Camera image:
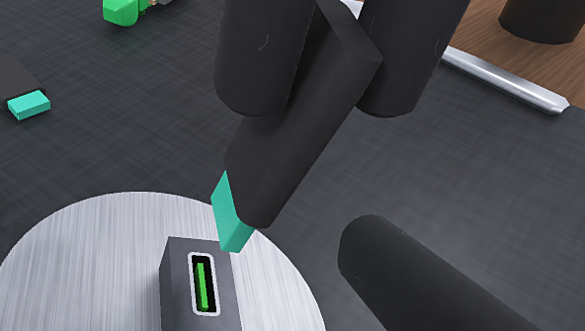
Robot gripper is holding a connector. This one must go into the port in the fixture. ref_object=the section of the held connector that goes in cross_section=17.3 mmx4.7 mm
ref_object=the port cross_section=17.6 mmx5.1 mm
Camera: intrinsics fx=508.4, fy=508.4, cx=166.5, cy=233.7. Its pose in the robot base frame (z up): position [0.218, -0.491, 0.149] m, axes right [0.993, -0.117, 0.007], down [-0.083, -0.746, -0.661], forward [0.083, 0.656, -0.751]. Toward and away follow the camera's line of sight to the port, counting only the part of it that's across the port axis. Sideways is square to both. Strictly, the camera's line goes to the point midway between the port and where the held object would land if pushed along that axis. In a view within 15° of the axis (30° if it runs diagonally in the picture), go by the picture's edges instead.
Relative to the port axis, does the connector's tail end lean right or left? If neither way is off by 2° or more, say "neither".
right

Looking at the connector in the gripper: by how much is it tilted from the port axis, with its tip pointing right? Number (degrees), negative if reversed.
-7

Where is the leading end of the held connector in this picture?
(224, 224)

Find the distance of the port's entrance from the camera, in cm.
12.9 cm

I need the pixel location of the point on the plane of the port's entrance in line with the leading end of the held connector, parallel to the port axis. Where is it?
(205, 268)

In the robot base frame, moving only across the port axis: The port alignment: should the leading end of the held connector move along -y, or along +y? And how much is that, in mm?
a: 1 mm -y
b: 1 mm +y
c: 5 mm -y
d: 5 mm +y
c

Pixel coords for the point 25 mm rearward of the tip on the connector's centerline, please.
(273, 142)

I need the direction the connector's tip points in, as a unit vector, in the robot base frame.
[-0.31, 0.01, -0.95]

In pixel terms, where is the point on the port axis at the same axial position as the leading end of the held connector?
(221, 238)

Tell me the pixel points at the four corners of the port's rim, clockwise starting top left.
(191, 254), (209, 256), (216, 313), (196, 311)

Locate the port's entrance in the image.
(203, 282)

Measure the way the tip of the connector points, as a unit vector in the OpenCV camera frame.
[-0.32, 0.64, 0.70]

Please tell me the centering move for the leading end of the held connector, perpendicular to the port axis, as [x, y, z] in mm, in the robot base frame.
[-1.4, -4.5, 0.2]

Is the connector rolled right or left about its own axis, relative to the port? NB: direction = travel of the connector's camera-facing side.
right

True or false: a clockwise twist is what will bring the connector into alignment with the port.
True

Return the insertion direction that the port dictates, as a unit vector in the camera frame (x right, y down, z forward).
[-0.19, 0.65, 0.73]

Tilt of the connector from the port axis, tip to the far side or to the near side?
near side

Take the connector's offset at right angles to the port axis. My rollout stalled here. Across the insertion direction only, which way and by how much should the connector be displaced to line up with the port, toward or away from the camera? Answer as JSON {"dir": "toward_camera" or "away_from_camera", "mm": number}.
{"dir": "toward_camera", "mm": 5}

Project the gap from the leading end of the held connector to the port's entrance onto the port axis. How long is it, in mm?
17 mm

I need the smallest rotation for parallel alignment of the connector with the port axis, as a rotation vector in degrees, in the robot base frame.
[0, -8, 0]

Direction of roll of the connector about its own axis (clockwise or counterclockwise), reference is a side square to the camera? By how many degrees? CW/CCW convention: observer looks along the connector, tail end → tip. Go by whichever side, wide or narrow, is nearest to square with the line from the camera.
31° counterclockwise

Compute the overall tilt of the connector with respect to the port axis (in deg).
8
